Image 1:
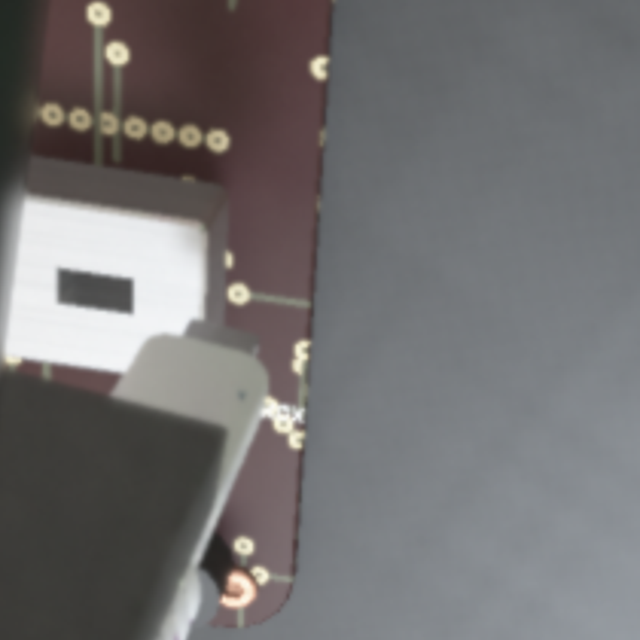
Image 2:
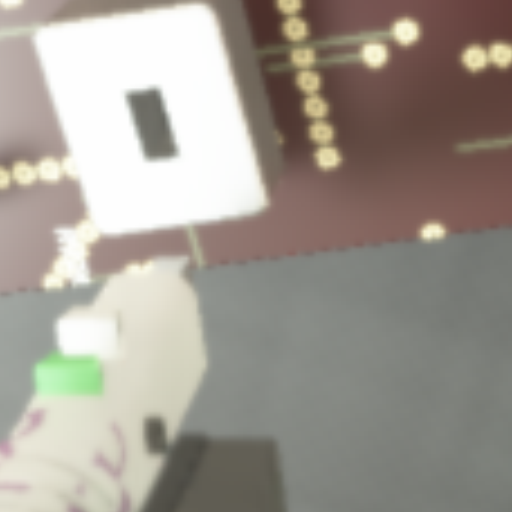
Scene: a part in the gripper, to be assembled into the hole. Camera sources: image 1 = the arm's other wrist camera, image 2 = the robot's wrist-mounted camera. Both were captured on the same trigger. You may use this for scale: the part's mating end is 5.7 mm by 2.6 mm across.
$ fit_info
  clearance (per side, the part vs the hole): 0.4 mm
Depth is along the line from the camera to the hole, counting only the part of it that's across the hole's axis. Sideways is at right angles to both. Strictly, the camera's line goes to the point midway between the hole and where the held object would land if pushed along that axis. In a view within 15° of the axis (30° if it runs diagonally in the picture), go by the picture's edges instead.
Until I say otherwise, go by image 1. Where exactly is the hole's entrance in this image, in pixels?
(95, 291)
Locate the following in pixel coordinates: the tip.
(223, 340)
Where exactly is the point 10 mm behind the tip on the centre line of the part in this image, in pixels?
(196, 393)
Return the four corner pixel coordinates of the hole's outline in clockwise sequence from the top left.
(56, 266), (134, 278), (134, 315), (56, 304)
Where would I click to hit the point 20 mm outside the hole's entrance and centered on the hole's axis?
(22, 396)
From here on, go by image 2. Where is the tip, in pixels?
(179, 287)
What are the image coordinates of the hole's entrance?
(152, 124)
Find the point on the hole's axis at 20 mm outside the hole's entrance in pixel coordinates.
(86, 216)
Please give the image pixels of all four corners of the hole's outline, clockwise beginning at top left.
(120, 89), (161, 84), (183, 159), (143, 164)
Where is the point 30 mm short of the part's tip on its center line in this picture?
(81, 466)
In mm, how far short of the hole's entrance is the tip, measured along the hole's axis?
6.2 mm
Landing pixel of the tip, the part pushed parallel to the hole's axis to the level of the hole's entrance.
(195, 257)
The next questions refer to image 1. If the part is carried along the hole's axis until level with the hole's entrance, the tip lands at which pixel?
(239, 309)
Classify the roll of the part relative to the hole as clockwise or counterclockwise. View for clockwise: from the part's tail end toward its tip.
clockwise
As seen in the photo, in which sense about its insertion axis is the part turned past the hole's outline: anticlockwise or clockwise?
clockwise
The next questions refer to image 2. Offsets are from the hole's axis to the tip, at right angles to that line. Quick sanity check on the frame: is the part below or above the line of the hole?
Below
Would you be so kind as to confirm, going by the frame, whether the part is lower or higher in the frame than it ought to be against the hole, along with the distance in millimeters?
Lower, 11.8 mm
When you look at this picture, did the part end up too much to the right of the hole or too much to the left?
right
